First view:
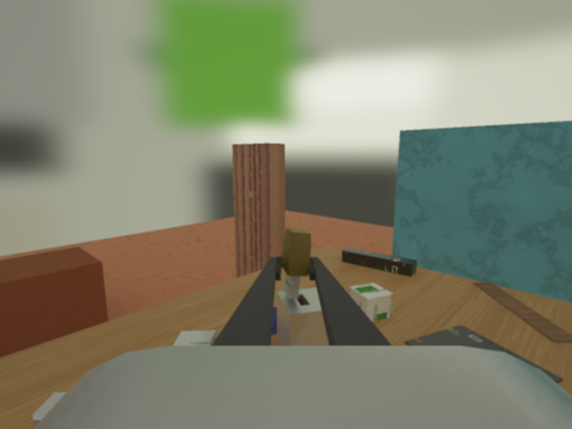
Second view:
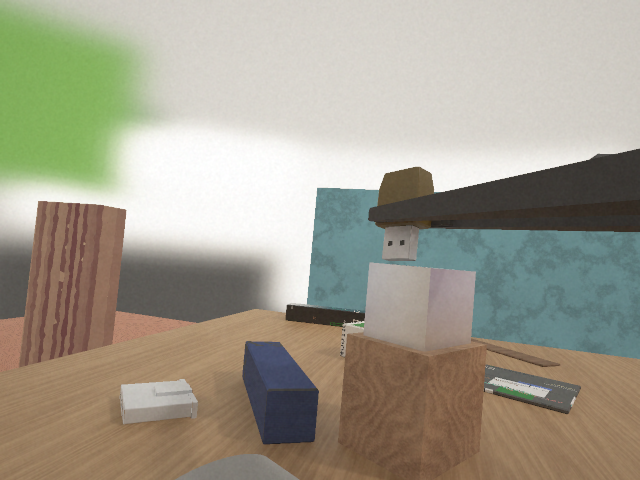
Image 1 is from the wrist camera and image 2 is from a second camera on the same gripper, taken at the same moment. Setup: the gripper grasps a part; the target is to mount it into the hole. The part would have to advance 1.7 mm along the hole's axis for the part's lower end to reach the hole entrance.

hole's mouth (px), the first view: (301, 299)
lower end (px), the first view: (290, 294)
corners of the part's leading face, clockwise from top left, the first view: (283, 290), (292, 291), (298, 299), (288, 299)
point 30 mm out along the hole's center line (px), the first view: (302, 240)
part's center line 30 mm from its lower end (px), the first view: (297, 235)
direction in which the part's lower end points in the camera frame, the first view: [-0.11, 0.99, 0.08]
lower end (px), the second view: (398, 260)
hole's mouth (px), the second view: (413, 266)
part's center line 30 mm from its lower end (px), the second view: (407, 179)
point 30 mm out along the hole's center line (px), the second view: (419, 182)
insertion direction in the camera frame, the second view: [-0.09, 1.00, -0.04]
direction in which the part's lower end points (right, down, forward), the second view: [-0.14, 0.97, -0.17]
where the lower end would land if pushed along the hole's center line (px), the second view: (398, 264)
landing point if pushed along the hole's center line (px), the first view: (290, 298)
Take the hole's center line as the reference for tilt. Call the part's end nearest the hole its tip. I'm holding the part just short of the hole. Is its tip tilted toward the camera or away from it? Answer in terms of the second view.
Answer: Toward the camera.
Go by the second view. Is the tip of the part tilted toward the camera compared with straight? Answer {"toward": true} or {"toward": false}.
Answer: {"toward": true}
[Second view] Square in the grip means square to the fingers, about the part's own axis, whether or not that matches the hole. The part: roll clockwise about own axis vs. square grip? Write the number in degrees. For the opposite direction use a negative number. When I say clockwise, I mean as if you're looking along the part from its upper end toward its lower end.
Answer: -12
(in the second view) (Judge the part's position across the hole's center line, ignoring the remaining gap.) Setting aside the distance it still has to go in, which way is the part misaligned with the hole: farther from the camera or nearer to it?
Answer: Nearer
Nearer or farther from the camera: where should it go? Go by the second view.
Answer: farther
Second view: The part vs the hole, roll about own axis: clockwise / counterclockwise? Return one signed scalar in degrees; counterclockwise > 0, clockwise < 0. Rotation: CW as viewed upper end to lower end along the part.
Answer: -3
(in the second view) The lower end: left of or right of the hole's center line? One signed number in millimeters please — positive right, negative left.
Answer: -5.2
